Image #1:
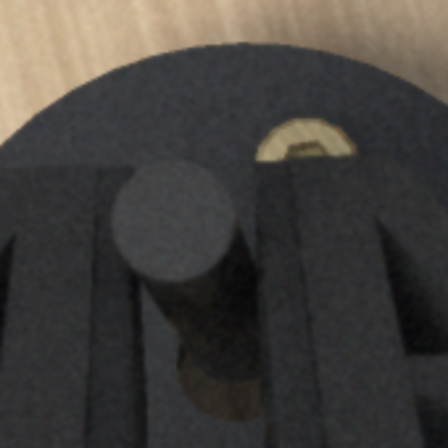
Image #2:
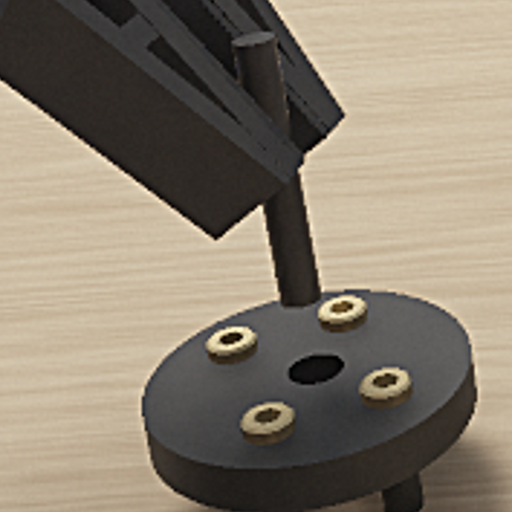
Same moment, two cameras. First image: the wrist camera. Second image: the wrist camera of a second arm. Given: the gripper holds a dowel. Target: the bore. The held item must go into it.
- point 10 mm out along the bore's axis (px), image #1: (237, 325)
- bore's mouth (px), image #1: (236, 363)
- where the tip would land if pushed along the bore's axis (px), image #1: (233, 372)
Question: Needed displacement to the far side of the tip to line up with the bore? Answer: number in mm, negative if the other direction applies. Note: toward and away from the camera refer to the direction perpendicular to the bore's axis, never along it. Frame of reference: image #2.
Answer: 0
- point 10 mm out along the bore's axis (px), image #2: (304, 296)
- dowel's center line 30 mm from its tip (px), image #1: (180, 235)
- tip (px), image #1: (233, 337)
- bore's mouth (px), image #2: (315, 369)
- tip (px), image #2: (301, 299)
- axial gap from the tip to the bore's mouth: 9 mm
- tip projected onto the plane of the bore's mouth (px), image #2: (312, 367)
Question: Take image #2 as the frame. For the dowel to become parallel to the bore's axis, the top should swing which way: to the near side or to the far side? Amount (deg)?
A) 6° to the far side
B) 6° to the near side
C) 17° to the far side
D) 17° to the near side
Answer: B
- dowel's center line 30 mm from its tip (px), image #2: (258, 65)
